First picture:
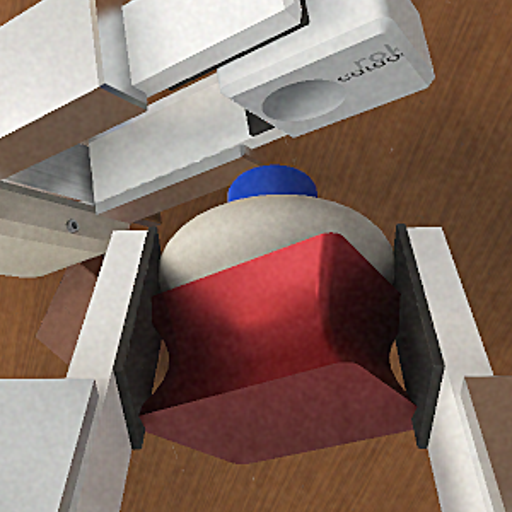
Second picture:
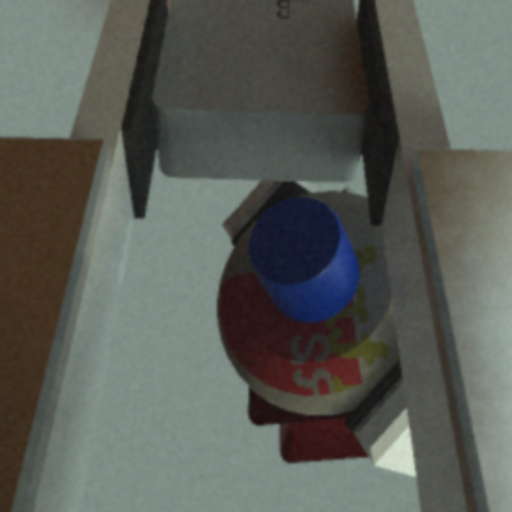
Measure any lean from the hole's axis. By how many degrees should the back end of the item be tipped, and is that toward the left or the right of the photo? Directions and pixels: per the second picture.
19°, toward the left.
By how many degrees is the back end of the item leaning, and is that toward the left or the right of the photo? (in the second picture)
19°, toward the right.
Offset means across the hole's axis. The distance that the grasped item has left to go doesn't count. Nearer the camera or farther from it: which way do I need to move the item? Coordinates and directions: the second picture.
Farther from it.
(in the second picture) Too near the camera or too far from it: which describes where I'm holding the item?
Too near the camera.
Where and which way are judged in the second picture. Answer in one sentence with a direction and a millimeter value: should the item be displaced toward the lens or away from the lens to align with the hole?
It should be displaced 9 mm away from the lens.
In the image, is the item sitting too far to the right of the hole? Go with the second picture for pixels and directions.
Yes
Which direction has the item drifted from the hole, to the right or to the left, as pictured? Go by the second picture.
It has drifted to the right.
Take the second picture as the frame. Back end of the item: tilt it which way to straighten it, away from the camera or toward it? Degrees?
Toward the camera, 5°
